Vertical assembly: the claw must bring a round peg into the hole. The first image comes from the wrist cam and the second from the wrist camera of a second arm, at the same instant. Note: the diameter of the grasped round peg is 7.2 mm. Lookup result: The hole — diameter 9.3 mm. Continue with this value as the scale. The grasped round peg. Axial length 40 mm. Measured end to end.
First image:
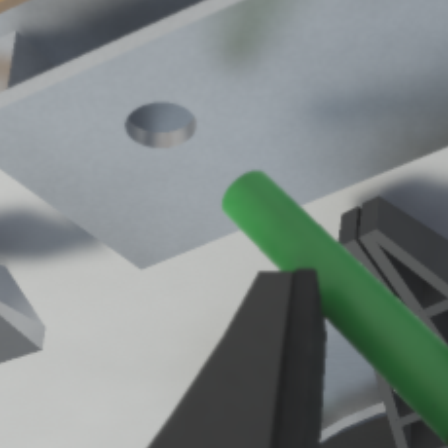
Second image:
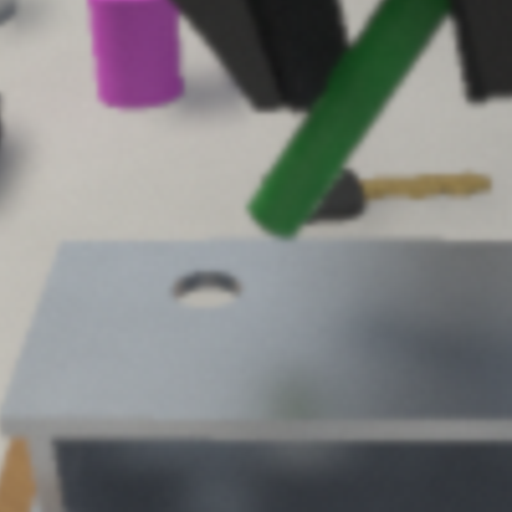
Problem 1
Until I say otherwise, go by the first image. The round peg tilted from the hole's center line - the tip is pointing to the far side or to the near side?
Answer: far side
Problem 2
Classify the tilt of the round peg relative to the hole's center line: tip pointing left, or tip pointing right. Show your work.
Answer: Tip at (245, 193)
30 mm back along its center line: (404, 351)
If it were straight, that would be at (269, 424)
The difference has a component of 139.1 px right
At about 9.42 px/mm, that's 139.1 / 9.42 = 14.8 mm
Its rear end leans asin(14.8 / 30) = 30° that way, so its tip points left
=> left
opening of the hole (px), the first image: (161, 125)
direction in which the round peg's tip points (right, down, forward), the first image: [-0.67, -0.52, 0.53]
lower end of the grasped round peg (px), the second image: (273, 218)
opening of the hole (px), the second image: (206, 288)
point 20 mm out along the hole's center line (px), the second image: (198, 149)
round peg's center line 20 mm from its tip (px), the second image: (356, 93)
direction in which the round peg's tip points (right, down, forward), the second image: [-0.43, 0.61, 0.66]
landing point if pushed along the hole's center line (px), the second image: (275, 307)
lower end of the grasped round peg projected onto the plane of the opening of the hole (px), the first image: (238, 119)
